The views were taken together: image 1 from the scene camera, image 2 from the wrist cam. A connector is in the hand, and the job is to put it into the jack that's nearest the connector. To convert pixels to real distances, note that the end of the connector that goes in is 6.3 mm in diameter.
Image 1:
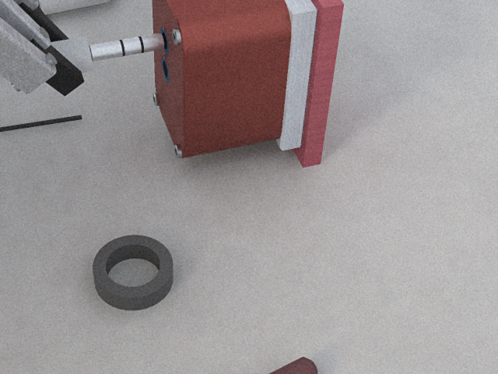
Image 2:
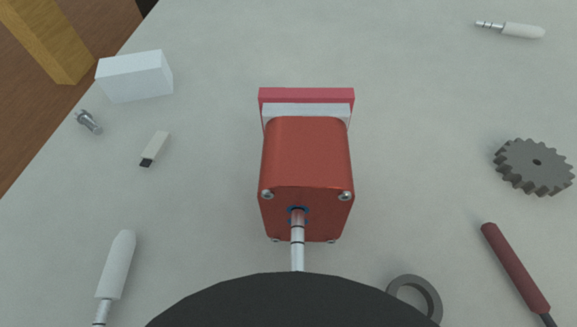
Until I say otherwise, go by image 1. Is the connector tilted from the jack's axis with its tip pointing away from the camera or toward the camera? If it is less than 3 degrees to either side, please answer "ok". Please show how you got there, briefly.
If it were straight, the connector would be seen about 78° from end-on
It's seen about 78° from end-on
Its rear end leans 78 - 78 = 0°
Answer: ok
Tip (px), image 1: (164, 40)
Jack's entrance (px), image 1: (164, 40)
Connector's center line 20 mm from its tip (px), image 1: (114, 49)
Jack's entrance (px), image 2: (297, 210)
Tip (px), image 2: (297, 210)
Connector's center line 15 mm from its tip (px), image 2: (297, 240)
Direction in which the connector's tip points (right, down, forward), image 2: [0.03, -0.82, 0.58]
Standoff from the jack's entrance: 0.2 mm
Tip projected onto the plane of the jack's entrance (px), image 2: (297, 209)
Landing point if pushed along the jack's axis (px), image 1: (164, 40)
